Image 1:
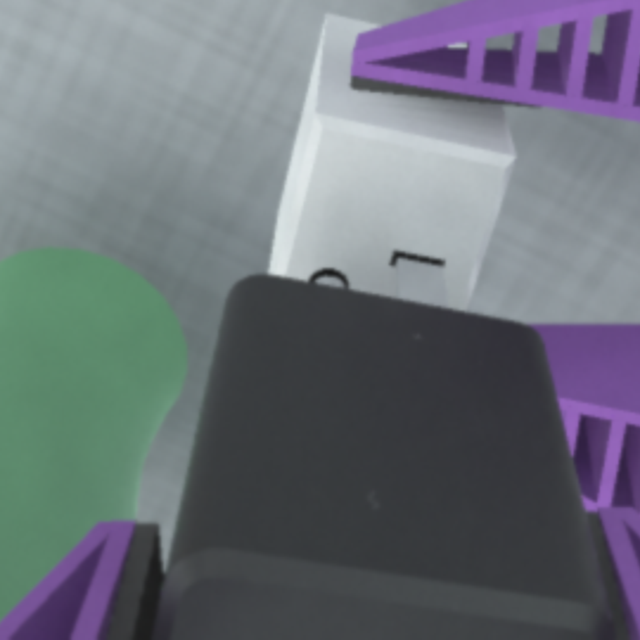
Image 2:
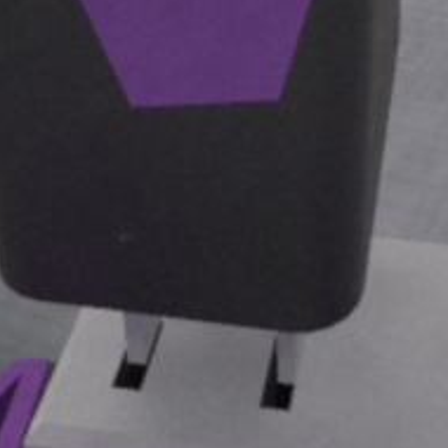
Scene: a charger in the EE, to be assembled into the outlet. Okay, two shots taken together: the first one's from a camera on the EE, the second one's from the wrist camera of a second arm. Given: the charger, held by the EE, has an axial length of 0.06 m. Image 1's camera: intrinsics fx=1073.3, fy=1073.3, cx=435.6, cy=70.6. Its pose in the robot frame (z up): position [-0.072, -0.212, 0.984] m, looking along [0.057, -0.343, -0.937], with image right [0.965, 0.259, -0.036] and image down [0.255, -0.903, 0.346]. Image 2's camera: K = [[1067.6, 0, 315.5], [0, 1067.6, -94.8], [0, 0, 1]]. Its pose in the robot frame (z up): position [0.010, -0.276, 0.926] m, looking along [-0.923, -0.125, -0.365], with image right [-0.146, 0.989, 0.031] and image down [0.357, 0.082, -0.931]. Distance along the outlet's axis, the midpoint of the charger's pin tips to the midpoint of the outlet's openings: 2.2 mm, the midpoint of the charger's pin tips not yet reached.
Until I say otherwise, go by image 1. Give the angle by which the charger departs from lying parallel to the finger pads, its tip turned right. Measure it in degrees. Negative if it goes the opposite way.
0

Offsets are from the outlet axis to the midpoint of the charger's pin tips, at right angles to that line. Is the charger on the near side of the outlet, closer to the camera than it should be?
Yes

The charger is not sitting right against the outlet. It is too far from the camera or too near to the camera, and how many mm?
Too near to the camera, by 1 mm.

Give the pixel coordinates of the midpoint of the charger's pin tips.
(370, 297)

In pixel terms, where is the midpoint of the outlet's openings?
(369, 294)

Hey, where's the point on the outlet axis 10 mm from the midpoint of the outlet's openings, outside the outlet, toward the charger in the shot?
(369, 338)

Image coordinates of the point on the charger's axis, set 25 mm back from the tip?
(371, 423)

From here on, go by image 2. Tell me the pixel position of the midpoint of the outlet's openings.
(223, 316)

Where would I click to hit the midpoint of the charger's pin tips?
(232, 298)

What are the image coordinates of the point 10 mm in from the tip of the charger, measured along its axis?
(229, 213)

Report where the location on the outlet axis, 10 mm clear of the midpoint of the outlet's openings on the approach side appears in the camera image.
(219, 232)

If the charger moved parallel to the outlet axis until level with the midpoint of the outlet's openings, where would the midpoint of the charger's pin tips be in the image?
(233, 316)

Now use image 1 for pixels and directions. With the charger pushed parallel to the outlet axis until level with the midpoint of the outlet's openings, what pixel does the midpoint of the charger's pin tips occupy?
(370, 288)

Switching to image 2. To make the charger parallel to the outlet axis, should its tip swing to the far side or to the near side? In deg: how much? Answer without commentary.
0°
